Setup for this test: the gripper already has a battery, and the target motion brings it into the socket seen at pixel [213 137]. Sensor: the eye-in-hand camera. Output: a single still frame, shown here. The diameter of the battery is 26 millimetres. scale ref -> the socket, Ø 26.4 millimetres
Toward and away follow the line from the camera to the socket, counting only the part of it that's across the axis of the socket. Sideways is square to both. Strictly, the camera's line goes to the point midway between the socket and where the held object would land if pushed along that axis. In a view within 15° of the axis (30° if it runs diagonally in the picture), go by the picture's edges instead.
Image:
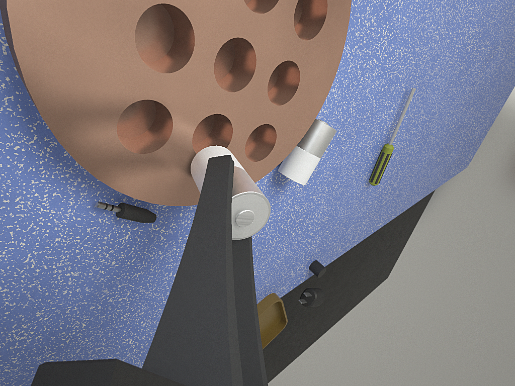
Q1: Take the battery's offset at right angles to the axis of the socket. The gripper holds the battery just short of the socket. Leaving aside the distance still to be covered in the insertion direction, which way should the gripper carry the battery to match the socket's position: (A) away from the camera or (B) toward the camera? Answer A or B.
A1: B
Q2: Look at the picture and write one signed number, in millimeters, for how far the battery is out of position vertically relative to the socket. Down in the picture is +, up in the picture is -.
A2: +13 mm
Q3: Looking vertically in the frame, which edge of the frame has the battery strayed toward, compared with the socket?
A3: The bottom edge
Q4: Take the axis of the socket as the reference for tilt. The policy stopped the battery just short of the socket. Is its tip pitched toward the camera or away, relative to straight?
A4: Its tip is pitched away from the camera.
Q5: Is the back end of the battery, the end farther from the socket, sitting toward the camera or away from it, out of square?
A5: Toward the camera
